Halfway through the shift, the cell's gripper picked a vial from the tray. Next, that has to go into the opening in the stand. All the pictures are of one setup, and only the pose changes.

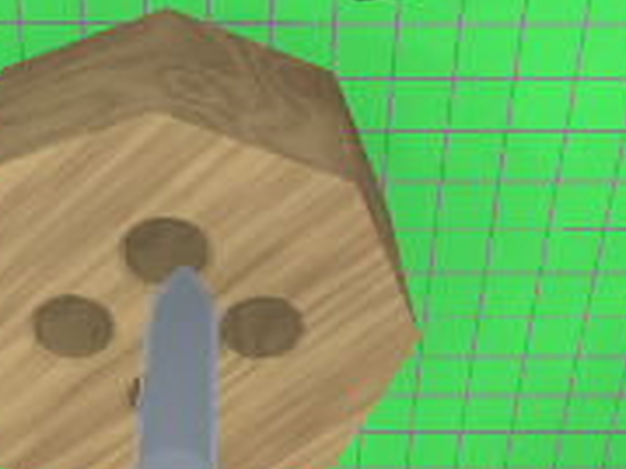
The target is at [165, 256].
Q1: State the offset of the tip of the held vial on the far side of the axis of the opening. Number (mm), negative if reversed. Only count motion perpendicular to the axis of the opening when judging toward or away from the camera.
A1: 1.9
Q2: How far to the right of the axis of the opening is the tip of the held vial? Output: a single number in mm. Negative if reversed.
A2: 2.9
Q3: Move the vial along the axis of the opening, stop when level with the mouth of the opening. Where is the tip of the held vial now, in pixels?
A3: [184, 267]

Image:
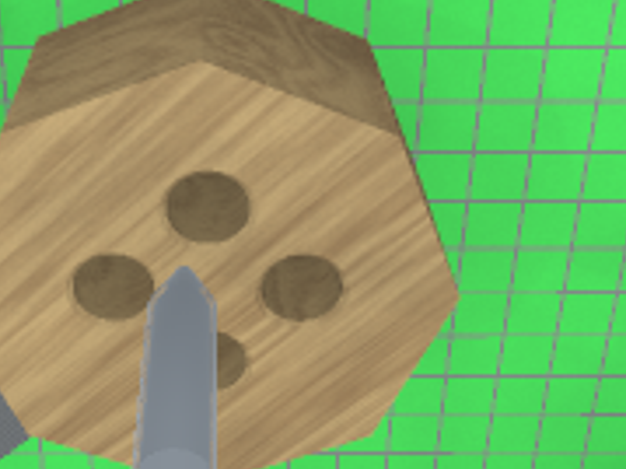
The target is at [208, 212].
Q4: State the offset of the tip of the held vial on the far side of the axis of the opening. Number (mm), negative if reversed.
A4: 8.1
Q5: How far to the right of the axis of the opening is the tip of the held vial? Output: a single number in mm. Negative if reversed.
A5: -3.3
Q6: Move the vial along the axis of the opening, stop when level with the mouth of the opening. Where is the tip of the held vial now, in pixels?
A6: [185, 255]

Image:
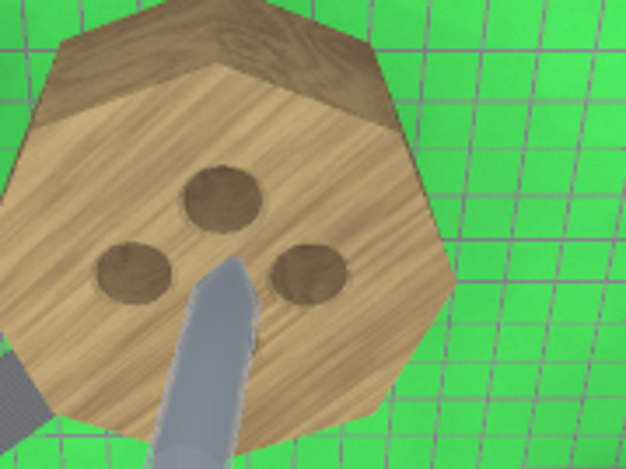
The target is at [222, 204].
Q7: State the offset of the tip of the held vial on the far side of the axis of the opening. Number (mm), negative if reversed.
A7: 0.2
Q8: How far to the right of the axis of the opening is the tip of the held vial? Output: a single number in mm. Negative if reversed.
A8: 1.6
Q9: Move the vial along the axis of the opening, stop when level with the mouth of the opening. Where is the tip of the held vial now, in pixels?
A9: [232, 204]

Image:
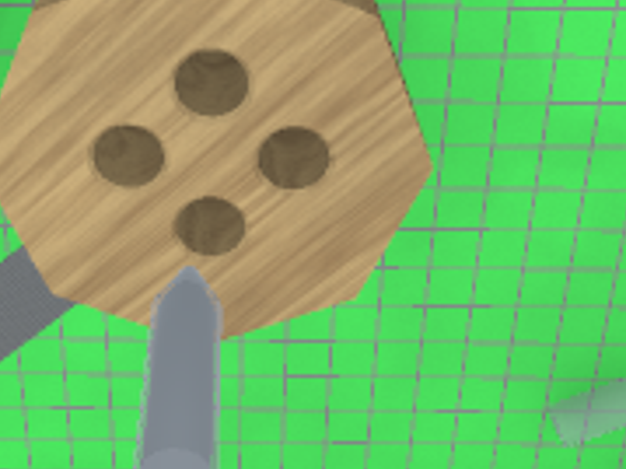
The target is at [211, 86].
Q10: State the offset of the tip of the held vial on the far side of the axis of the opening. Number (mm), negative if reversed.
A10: 15.4
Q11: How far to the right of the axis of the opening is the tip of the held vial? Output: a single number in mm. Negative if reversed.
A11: -1.8
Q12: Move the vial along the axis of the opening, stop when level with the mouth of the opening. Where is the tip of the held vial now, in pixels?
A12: [197, 161]

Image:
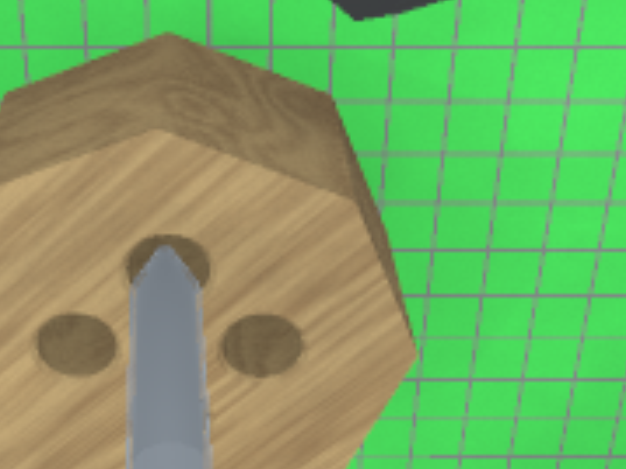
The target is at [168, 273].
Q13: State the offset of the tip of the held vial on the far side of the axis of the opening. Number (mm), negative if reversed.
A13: -5.8
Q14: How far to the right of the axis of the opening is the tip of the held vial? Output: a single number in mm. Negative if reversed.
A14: -0.8
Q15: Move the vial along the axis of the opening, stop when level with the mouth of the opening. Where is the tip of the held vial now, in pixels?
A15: [165, 242]
